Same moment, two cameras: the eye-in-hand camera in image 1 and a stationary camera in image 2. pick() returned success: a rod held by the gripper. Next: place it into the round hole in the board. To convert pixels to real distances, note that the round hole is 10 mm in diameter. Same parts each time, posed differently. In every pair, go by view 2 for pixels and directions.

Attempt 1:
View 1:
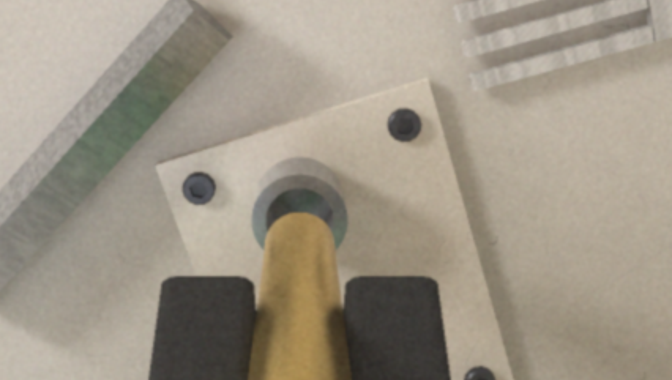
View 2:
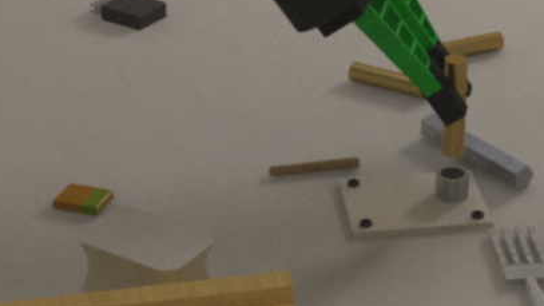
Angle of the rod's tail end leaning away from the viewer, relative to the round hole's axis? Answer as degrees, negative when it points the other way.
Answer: 0
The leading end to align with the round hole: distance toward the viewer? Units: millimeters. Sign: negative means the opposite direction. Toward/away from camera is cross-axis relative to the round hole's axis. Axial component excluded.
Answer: 0.0
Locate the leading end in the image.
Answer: (453, 151)
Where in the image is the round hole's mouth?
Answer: (452, 173)
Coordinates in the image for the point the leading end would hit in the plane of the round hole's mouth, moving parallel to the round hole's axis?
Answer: (452, 173)

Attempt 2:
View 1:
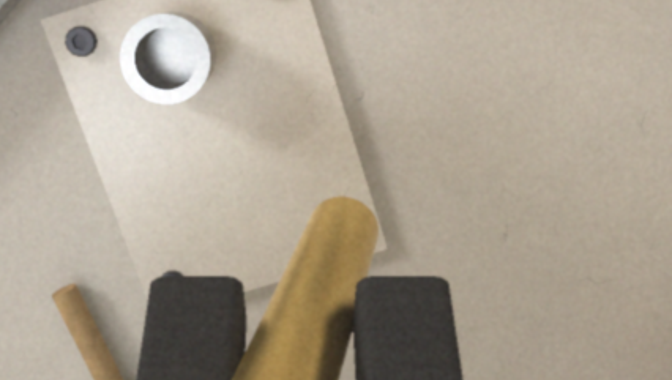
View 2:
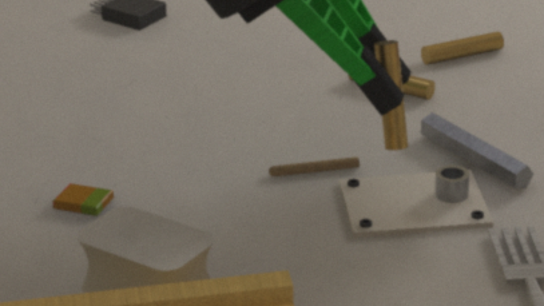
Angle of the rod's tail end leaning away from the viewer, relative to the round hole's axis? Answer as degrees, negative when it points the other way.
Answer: 14
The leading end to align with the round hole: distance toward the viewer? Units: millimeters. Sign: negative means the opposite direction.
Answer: -24.6
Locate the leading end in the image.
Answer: (396, 147)
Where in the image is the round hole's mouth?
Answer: (452, 173)
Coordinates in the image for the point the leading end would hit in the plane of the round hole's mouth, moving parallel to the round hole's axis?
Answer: (395, 201)

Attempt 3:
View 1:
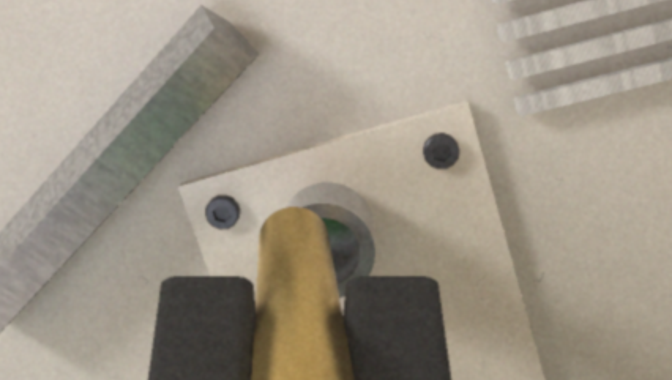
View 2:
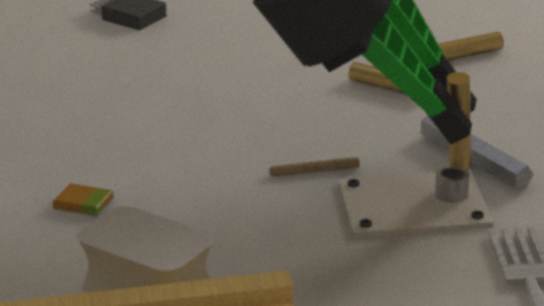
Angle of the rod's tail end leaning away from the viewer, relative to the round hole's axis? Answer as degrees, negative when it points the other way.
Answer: -7
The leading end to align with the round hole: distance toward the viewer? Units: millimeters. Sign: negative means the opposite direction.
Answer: 3.6
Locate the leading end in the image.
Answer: (460, 163)
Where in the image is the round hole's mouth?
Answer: (452, 173)
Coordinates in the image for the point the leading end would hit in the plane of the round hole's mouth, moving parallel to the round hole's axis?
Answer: (460, 169)
